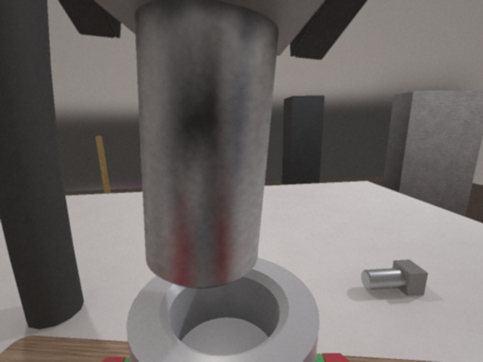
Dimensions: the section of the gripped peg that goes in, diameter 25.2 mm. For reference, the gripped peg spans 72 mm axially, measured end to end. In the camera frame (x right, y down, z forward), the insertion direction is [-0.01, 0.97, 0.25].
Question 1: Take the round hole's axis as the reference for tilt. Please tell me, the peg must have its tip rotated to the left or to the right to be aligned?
To the right.

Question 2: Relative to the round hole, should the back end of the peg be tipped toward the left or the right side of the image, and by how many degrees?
Toward the left side, 2.9 degrees

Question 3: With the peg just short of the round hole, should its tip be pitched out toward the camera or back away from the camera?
Out toward the camera

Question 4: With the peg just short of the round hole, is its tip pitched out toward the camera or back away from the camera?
Back away from the camera
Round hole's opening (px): [224, 299]
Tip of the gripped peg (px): [203, 258]
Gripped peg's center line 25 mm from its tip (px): [206, 152]
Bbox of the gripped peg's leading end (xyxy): [156, 237, 248, 288]
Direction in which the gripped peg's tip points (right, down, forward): [-0.06, 0.96, 0.28]
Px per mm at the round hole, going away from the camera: 2.8
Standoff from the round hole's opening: 10.8 mm
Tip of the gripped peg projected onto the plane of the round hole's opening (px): [204, 298]
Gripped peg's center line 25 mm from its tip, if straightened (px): [200, 151]
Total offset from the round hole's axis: 5.1 mm
